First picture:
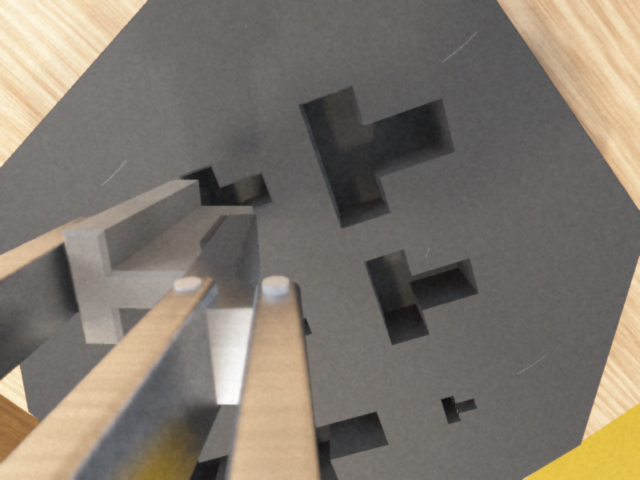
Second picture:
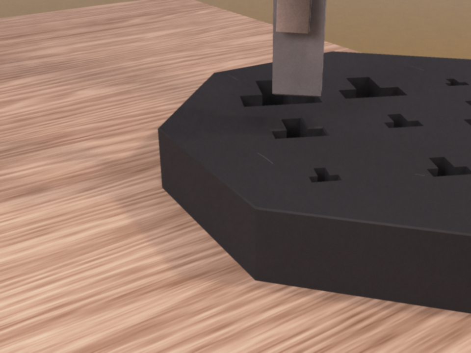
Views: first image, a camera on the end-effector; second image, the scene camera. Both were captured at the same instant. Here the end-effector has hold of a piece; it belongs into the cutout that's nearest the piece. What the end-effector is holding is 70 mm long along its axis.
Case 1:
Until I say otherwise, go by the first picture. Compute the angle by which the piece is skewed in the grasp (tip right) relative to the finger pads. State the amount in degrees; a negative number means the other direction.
3.0
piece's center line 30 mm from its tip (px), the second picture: [300, 43]
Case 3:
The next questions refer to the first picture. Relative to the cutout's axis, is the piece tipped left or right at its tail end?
left
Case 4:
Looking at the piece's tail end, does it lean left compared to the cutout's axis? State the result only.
yes
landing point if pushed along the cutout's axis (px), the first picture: [230, 202]
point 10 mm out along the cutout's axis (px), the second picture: [296, 112]
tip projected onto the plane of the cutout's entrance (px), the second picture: [297, 127]
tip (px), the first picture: [215, 217]
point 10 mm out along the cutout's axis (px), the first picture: [226, 205]
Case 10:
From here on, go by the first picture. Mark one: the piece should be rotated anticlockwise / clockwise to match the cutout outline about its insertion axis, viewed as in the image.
anticlockwise
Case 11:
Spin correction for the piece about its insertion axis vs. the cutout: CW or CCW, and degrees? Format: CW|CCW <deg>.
CCW 18.0
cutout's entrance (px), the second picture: [296, 126]
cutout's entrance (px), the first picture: [231, 200]
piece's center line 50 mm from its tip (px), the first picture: [165, 262]
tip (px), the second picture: [298, 87]
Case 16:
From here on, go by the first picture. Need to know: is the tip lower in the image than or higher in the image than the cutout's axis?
lower
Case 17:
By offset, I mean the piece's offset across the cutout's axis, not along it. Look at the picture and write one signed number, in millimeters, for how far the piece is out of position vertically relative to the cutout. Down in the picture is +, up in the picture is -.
+0.9 mm
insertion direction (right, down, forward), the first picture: [0.01, -0.31, 0.95]
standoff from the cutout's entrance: 27.8 mm
